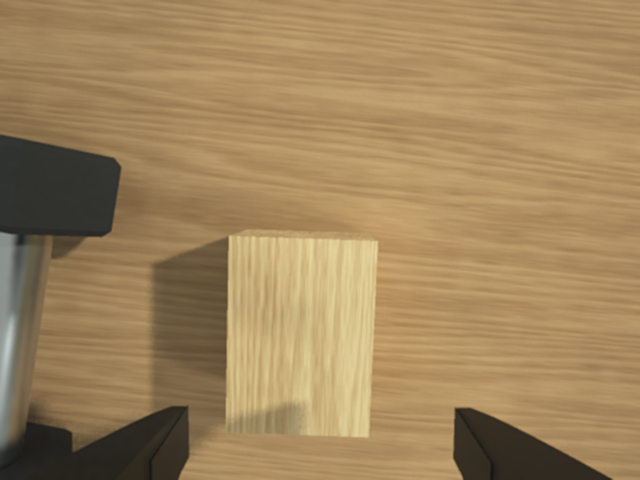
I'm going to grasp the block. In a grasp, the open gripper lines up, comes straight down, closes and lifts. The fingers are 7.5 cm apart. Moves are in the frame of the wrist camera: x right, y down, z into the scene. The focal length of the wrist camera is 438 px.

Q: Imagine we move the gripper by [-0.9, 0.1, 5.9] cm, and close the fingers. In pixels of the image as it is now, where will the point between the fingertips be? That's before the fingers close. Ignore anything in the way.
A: [299, 372]

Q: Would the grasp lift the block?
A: Yes
